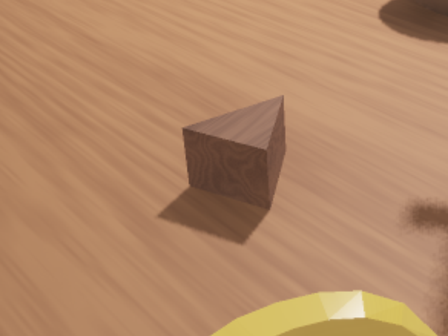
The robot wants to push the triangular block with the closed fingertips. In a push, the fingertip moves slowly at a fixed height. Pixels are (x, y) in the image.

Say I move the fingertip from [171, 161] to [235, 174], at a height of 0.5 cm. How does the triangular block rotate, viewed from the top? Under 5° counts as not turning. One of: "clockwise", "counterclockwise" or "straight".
counterclockwise
